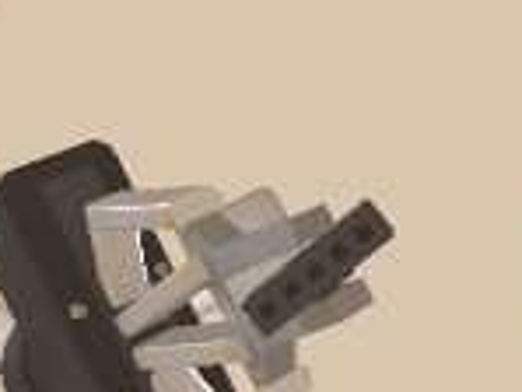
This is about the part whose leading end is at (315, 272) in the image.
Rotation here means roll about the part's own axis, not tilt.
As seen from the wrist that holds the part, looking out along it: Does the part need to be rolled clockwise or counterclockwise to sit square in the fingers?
Counterclockwise
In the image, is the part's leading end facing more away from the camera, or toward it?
Toward
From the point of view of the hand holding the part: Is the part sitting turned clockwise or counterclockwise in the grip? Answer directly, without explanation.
Clockwise
